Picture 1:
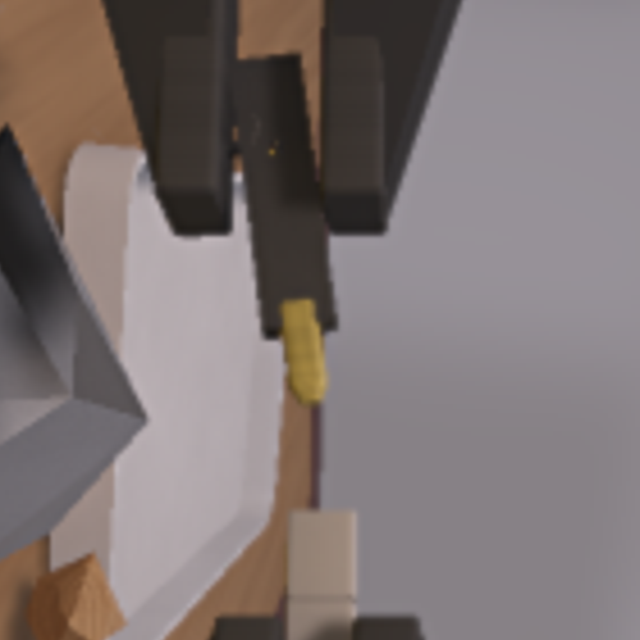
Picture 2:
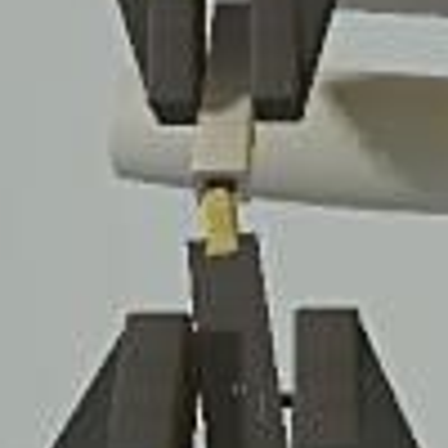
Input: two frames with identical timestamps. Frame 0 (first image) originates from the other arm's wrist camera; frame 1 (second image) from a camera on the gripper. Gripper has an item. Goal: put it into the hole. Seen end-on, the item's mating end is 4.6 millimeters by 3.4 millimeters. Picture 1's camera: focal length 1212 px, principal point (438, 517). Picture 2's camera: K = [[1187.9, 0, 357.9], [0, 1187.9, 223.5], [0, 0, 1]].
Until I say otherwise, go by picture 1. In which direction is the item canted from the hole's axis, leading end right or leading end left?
right
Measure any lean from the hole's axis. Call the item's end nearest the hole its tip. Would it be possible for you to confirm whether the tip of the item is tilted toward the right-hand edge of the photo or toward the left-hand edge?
It is tilted toward the right-hand edge.
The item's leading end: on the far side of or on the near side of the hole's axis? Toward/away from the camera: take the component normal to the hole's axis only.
near side
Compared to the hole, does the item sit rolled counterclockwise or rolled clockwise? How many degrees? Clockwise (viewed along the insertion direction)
Can't tell exactly from this view: somewhere between 6.0° clockwise and 37.0° counterclockwise. I'd look again from closer, or from another side.
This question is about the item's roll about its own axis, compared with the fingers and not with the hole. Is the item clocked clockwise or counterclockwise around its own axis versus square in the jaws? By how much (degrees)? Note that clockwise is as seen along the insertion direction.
Unclear from this view: probably between 17.0° clockwise and 26.0° counterclockwise. A closer look or another angle would help.
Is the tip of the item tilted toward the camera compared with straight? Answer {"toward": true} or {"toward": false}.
{"toward": true}
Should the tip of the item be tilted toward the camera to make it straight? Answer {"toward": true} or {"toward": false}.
{"toward": false}
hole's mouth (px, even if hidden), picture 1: (323, 516)
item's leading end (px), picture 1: (310, 403)
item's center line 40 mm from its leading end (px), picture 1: (271, 105)
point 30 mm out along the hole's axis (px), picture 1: (326, 283)
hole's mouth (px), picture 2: (221, 187)
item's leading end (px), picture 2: (217, 193)
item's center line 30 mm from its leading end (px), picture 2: (238, 375)
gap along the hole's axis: 11.3 mm
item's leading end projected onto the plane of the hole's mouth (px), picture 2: (222, 139)
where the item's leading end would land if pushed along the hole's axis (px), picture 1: (308, 499)
